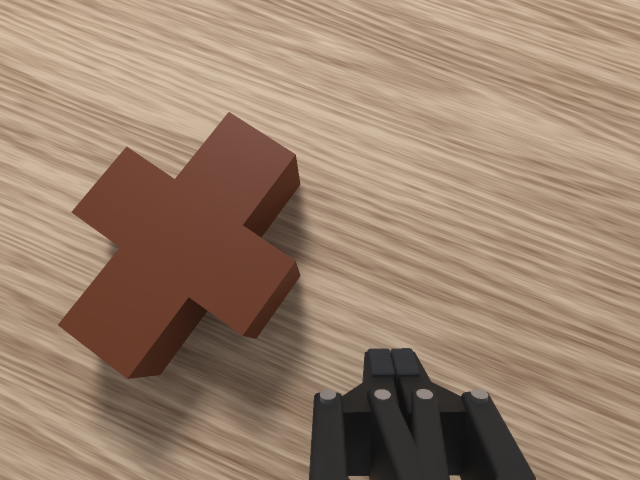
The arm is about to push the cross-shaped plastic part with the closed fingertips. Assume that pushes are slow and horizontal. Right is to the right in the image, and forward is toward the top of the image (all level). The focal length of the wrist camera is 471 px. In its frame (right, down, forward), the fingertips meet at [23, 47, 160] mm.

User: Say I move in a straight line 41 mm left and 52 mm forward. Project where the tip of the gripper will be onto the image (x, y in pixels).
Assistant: [273, 231]

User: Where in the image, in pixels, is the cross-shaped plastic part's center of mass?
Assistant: [193, 246]

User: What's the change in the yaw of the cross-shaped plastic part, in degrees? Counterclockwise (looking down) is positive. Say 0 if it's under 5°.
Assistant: 12
